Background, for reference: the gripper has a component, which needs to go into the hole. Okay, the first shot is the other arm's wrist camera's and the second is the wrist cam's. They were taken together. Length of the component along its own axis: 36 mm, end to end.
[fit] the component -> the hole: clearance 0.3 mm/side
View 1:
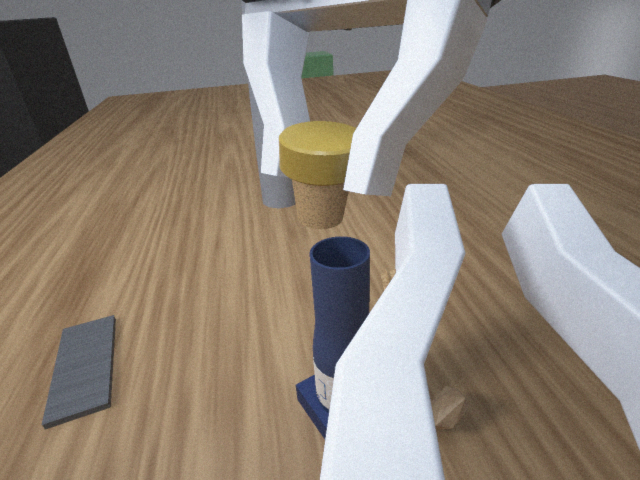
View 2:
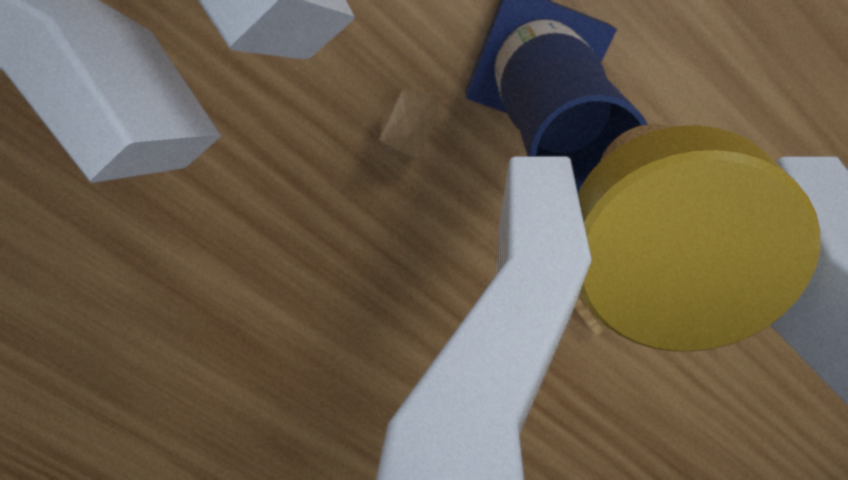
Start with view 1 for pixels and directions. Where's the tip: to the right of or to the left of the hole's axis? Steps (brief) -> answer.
Tip at x=320, y=216, hole at x=339, y=251
Gap along the axis ≈ 16.7 mm
Pushed straight in, it lands at x=322, y=249
Its miss has a component of 17.0 px to the left
Scale that way ≈ 2.23 px/mm
Offset = 17.0 / 2.23 = 7.6 mm
So: left
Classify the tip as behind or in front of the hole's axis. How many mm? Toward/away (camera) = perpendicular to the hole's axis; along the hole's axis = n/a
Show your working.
View 1: tip at x=320, y=216, hole at x=339, y=251
View 2: tip at x=649, y=172, hole at x=590, y=154
Let g be the gap along the axis, d the offset away from view 1's camera, and s the offset to the right in view 1
s ≈ -7.6 mm
In view 1 it looks 15.5 mm out along the axis: 0.84 g + 0.54 d + 0.01 s = 15.5
In view 2 it looks 8.7 mm out along the axis: 0.4 g + 0.91 d + 0.07 s = 8.7
Solving: g = 16.8 mm, d = 2.8 mm
So: 2.8 mm behind
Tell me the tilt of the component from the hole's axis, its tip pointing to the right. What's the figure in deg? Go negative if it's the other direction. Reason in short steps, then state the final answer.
Tip at x=320, y=216
30 mm back along its center line: x=322, y=150
If it were straight, that would be at x=316, y=149
The difference has a component of 6.0 px to the right
At about 2.57 px/mm, that's 6.0 / 2.57 = 2.3 mm
Its back end leans asin(2.3 / 30) = 4° that way, so its tip points to the left
So: -4
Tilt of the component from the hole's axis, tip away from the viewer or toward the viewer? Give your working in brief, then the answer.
Tip at x=320, y=216
30 mm back along its center line: x=322, y=150
If it were straight, that would be at x=316, y=149
The difference has a component of 1.8 px toward the viewer
At about 0.83 px/mm, that's 1.8 / 0.83 = 2.2 mm
Its back end leans asin(2.2 / 30) = 4° that way, so its tip points away from the viewer
So: away
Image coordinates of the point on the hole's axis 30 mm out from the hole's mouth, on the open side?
x=337, y=190
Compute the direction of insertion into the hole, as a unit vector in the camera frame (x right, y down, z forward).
[0.06, 0.85, 0.52]
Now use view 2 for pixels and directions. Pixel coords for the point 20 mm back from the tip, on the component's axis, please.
x=670, y=215
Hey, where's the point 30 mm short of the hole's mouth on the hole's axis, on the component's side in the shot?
x=623, y=211
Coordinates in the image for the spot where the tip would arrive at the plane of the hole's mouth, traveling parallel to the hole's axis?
x=627, y=144
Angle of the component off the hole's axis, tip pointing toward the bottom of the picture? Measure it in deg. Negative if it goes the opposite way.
0
